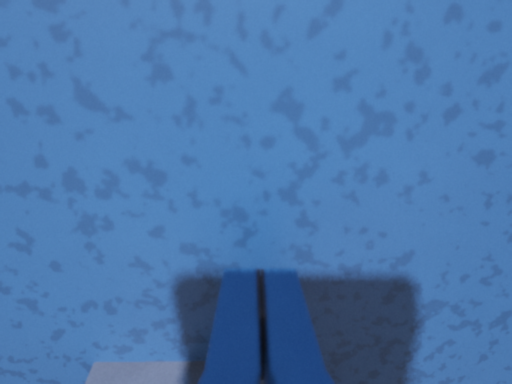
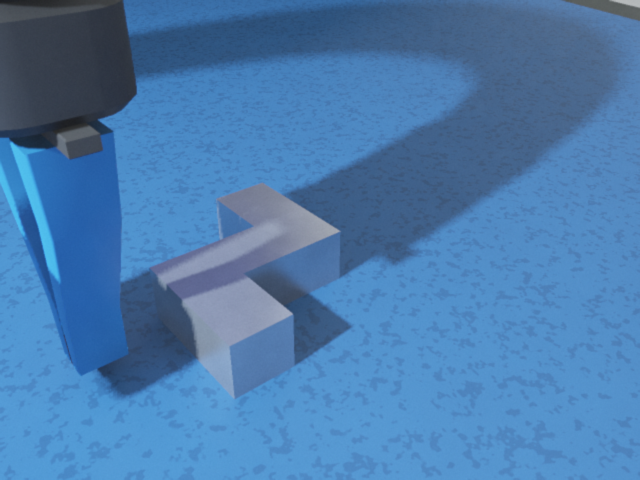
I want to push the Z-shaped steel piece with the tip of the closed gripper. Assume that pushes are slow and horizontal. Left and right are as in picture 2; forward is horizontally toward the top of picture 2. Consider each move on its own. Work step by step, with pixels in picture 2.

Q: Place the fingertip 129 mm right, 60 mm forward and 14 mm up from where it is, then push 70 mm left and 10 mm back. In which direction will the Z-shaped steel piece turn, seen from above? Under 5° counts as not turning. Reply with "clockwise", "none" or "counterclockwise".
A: Center of mass: [250, 273]
Path: [394, 246] to [249, 257]
Looking along the push, its line passes 2 mm right of the center of mass.
The fingertip meets that side 59° from head-on, so it slides along it, and the force ends up right of the center of mass.
That turns it counterclockwise.
Answer: counterclockwise

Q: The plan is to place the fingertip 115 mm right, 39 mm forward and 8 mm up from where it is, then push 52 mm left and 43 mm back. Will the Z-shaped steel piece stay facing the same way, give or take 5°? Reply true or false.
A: Center of mass: [250, 273]
Path: [367, 282] to [244, 344]
Looking along the push, its line passes 42 mm left of the center of mass.
Pushing on the left turns it clockwise.
Answer: false
